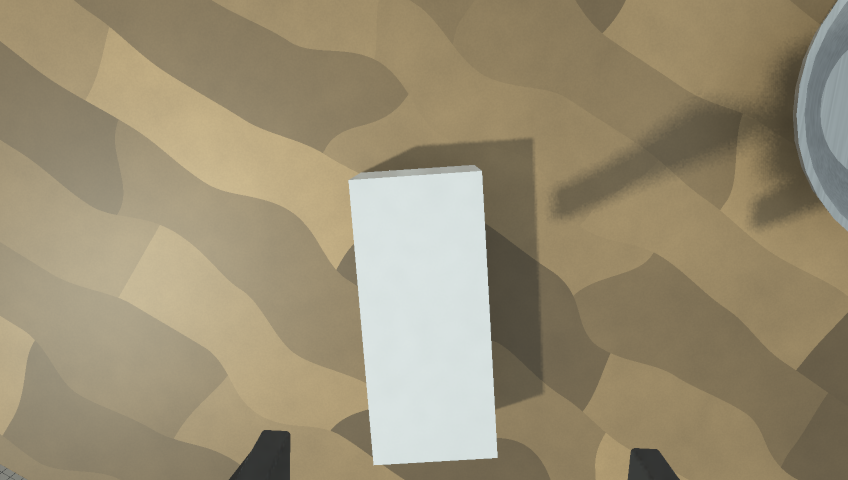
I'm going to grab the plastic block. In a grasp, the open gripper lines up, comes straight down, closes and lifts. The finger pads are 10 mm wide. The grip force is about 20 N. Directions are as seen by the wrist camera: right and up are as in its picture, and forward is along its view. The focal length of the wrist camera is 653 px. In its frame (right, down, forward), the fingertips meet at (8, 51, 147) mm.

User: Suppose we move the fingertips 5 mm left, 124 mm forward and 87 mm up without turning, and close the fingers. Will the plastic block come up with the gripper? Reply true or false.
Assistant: false

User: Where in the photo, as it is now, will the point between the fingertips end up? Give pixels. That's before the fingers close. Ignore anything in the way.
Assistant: (431, 152)

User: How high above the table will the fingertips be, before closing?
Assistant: 19 mm
